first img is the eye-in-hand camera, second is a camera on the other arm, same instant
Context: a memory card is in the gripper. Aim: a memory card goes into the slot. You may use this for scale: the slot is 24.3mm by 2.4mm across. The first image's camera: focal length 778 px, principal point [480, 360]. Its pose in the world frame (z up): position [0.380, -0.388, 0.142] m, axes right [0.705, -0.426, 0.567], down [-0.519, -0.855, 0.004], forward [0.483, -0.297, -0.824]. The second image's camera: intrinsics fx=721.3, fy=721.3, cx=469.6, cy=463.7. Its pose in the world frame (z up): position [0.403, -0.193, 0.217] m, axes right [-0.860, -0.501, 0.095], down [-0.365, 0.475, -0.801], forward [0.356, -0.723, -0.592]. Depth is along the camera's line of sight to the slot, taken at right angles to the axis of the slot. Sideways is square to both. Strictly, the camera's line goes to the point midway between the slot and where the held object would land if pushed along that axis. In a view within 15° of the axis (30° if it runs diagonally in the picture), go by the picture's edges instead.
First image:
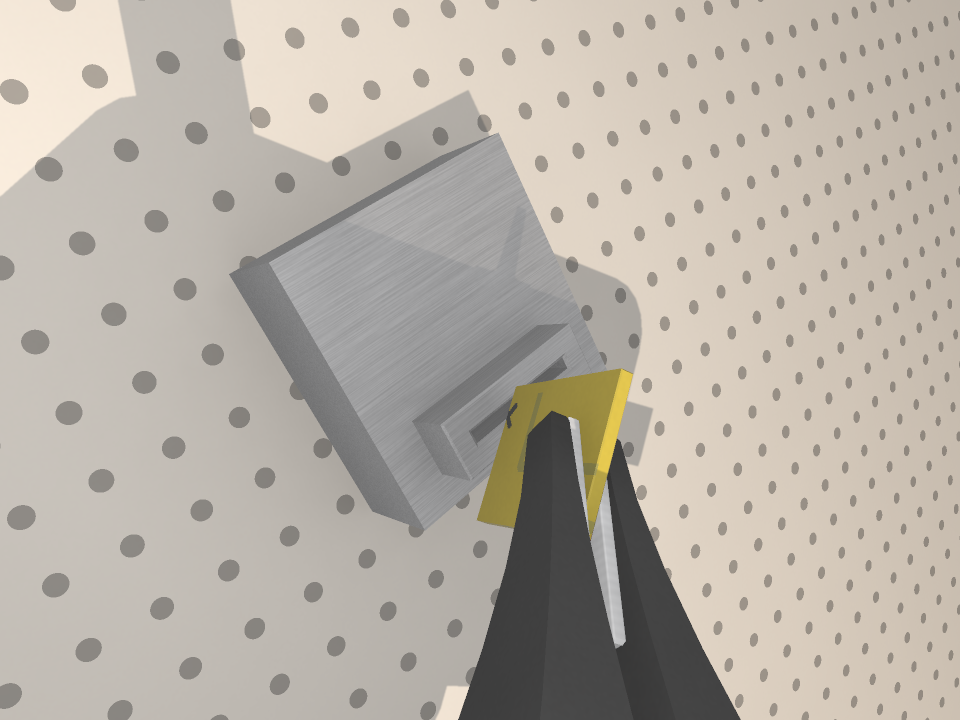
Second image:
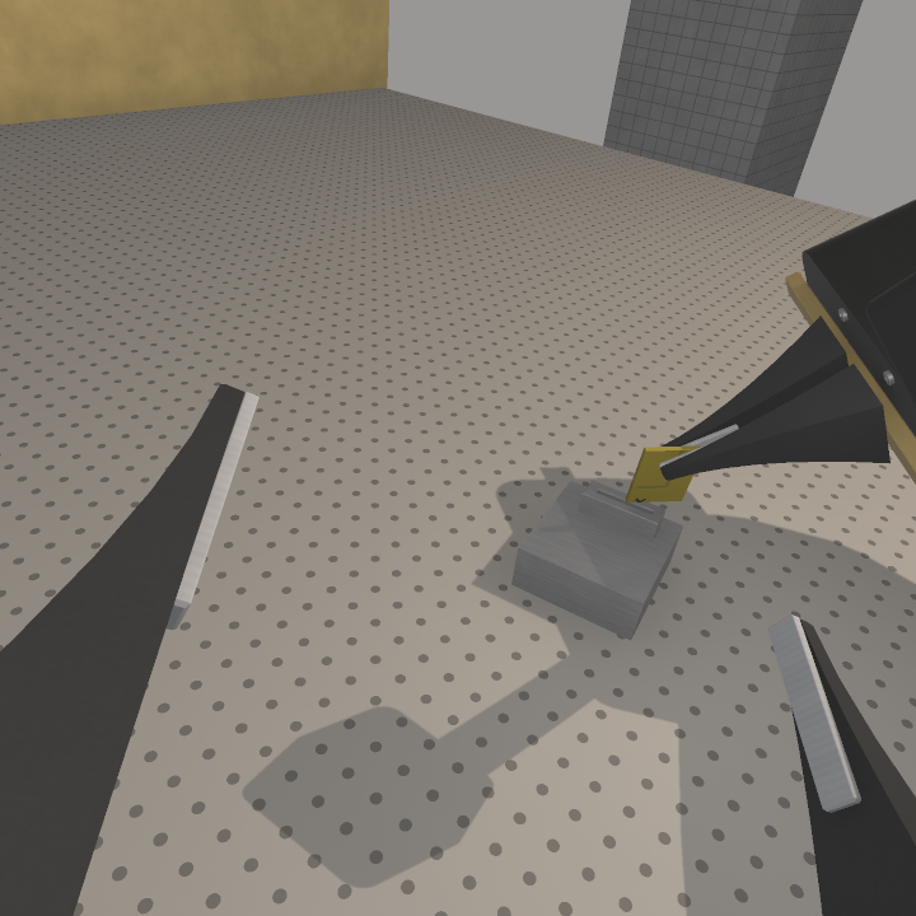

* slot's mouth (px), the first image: [523, 398]
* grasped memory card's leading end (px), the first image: [501, 453]
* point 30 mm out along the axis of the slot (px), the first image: [647, 407]
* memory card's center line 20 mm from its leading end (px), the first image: [561, 453]
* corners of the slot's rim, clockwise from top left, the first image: [473, 432], [564, 357], [569, 368], [479, 443]
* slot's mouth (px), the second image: [624, 501]
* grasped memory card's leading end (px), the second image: [653, 500]
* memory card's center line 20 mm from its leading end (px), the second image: [666, 468]
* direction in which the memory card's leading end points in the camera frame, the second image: [-0.07, 0.67, 0.74]
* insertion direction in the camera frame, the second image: [-0.10, 0.80, 0.59]
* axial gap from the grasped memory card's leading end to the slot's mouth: 3.0 mm
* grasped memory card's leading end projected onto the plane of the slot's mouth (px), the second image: [651, 505]
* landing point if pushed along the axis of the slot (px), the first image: [491, 452]
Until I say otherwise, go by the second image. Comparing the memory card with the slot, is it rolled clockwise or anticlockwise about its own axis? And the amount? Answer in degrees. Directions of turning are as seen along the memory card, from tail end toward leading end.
36 degrees anticlockwise
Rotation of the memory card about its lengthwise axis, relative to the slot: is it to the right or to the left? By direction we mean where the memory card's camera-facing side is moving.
right
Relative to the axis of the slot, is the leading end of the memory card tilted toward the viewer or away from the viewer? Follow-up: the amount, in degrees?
11 degrees away
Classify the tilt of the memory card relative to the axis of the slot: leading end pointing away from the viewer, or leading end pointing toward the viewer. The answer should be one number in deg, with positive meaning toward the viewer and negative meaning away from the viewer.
-11
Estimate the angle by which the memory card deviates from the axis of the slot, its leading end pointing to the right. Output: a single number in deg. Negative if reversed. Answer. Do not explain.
-3
